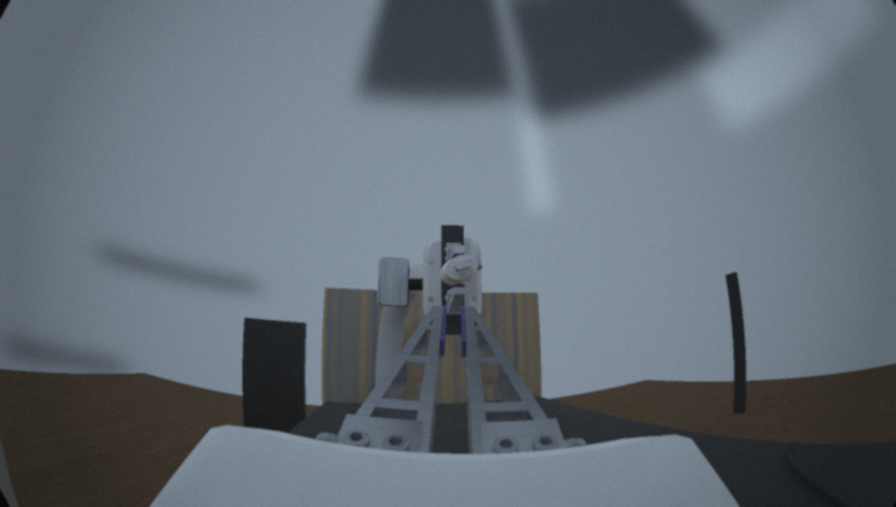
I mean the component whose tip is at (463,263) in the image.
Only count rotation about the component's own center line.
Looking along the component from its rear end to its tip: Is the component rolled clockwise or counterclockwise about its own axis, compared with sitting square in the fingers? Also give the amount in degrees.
Clockwise, 19 degrees

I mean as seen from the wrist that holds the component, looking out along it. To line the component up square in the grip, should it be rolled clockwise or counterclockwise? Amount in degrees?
Counterclockwise, 19 degrees

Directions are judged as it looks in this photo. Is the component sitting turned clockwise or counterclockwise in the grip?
Counterclockwise
